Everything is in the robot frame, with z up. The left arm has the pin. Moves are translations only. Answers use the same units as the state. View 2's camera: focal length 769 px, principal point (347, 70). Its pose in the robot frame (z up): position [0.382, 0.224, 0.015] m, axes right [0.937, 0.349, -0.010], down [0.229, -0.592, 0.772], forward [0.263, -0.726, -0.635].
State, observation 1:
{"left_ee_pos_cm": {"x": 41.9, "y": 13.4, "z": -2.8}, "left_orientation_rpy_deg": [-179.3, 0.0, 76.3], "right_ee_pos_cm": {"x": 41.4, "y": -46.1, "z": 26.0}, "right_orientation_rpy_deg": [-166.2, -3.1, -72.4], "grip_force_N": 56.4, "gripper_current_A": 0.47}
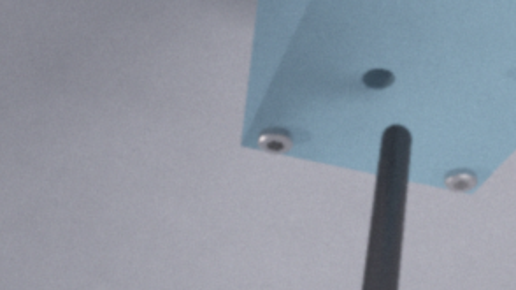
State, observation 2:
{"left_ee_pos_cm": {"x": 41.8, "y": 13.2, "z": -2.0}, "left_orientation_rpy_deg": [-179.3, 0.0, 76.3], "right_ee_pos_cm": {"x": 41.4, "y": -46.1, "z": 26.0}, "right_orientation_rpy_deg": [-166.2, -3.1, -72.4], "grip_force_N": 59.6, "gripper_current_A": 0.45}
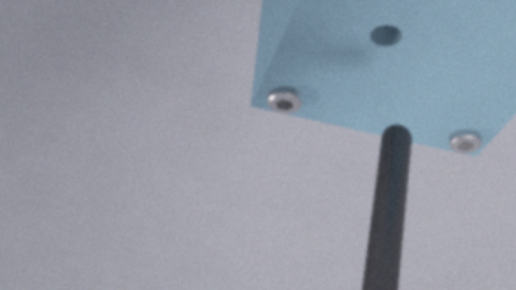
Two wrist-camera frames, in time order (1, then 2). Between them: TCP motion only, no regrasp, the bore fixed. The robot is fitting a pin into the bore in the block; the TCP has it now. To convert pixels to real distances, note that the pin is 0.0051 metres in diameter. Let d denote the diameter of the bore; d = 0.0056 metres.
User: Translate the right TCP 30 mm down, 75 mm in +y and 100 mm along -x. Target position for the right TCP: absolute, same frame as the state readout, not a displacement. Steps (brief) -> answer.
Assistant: Now at {"x": 41.4, "y": -46.1, "z": 26.0}
Move by {"x": -10.0, "y": 7.5, "z": -3.0}
x: 41.4 - 10.0 = 31.4
y: -46.1 + 7.5 = -38.6
z: 26.0 - 3.0 = 23.0
Final answer: {"x": 31.4, "y": -38.6, "z": 23.0}
